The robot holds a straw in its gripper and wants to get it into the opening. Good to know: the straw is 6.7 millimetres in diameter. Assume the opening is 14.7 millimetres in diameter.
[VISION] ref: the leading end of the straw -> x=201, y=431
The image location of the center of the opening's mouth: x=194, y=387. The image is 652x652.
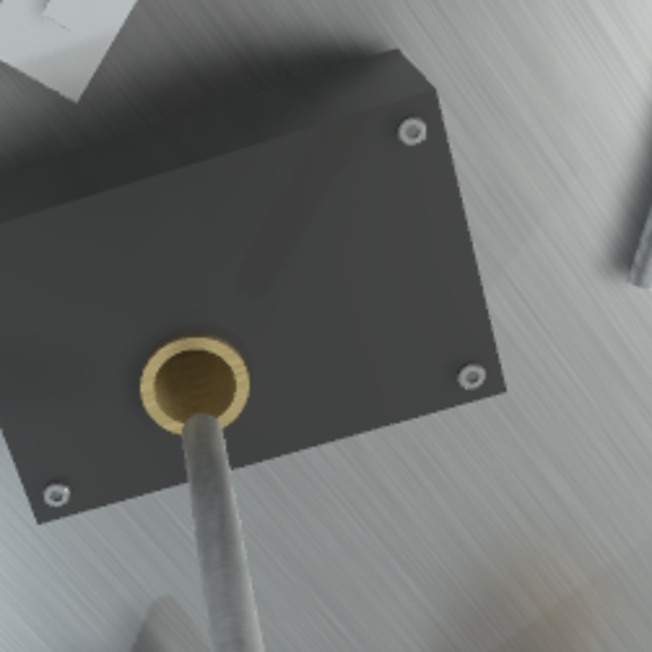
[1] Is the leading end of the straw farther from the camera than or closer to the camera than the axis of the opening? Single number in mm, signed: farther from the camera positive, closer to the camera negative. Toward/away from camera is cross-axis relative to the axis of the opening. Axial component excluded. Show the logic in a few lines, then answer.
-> Leading end at x=201, y=431, opening at x=194, y=387
Gap along the axis ≈ 17.5 mm
Pushed straight in, it lands at x=194, y=387
Its miss has a component of 0.0 px closer to the camera
Scale that way ≈ 5.13 px/mm
Offset = 0.0 / 5.13 = 0.0 mm
So: 0.0

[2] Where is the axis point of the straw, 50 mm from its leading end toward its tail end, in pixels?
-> x=228, y=599

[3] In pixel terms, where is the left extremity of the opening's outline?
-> x=153, y=393

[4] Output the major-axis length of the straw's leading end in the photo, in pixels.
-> 41 px

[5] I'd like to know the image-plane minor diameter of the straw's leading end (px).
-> 36 px

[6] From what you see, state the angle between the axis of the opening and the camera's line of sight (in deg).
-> 25°

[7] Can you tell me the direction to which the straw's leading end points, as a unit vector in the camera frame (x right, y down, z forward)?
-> [0.00, -0.39, 0.92]

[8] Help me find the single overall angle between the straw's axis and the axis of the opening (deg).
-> 0°
